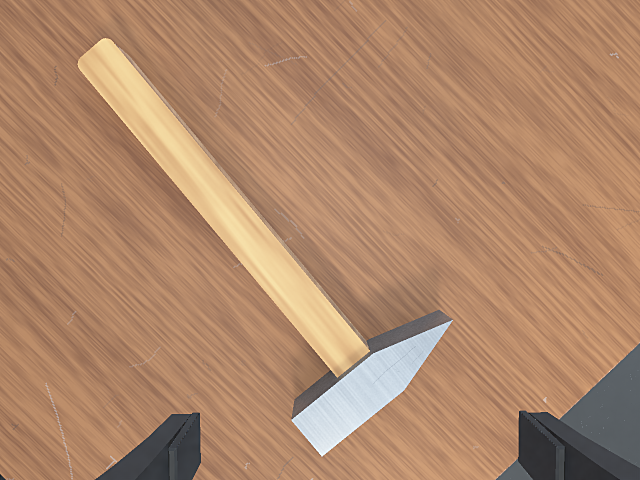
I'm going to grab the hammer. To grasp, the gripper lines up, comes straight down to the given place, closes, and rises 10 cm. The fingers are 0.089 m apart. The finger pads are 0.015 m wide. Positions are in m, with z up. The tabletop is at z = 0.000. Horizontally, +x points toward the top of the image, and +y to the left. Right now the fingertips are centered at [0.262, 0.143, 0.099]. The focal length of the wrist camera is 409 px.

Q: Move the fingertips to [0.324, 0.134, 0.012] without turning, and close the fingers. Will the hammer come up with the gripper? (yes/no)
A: no

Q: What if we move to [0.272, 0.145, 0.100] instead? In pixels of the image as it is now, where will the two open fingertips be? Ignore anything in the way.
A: [194, 404] and [515, 402]
